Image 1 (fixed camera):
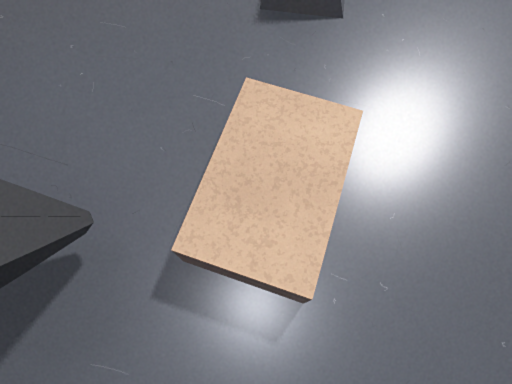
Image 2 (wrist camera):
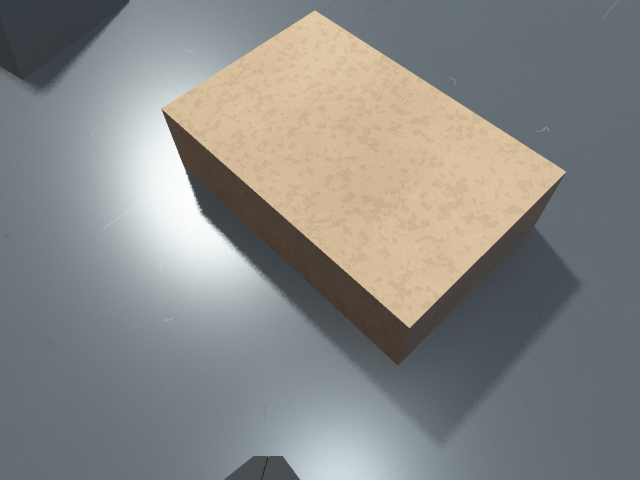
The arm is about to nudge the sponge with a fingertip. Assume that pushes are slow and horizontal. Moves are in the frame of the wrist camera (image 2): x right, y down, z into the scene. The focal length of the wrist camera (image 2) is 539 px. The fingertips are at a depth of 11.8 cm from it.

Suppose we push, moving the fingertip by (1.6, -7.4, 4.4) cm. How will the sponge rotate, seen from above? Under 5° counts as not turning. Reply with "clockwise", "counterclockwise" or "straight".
straight

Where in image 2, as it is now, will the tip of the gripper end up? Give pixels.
(336, 163)

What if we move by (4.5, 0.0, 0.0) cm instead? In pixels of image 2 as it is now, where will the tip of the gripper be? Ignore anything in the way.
(476, 473)
